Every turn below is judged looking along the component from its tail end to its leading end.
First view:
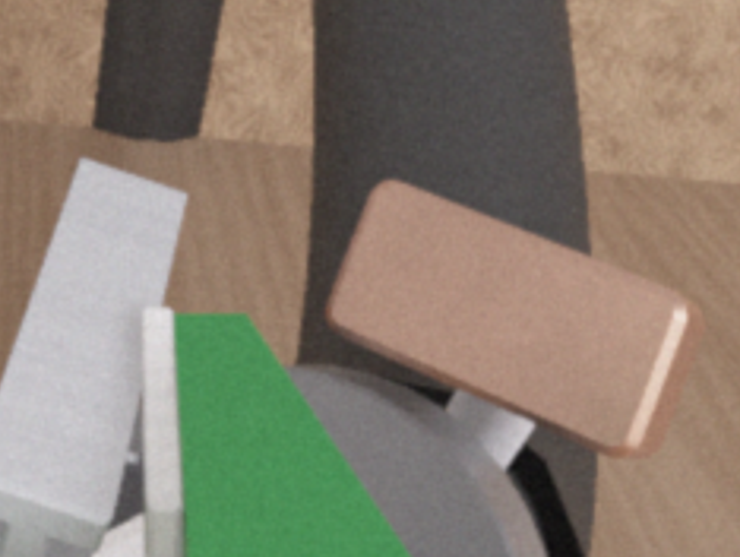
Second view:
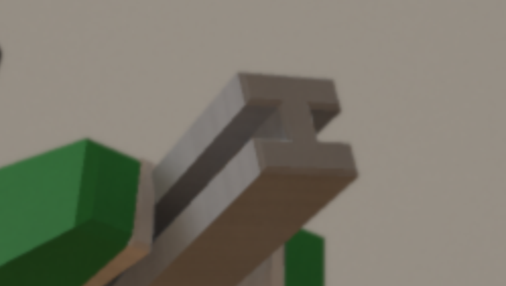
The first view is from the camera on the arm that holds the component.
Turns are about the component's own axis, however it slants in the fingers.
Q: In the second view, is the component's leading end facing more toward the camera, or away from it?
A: Toward
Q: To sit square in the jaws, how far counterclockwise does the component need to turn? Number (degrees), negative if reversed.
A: 16
